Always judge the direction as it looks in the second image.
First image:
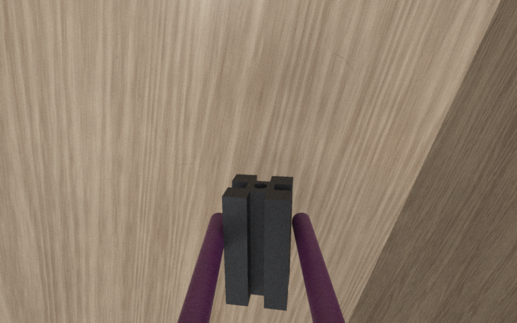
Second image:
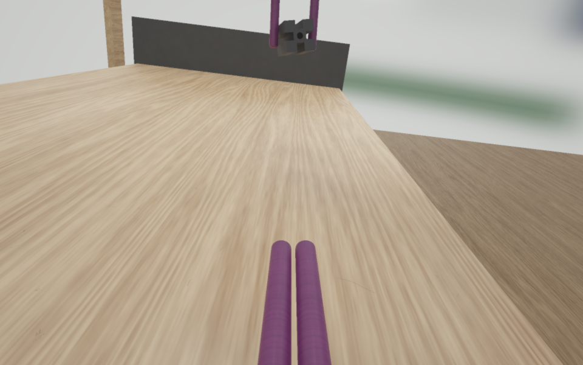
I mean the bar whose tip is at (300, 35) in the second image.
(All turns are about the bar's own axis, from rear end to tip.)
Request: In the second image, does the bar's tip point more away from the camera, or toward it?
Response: toward
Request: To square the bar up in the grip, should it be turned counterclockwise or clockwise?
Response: clockwise
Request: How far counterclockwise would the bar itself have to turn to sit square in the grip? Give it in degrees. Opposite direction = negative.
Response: -9
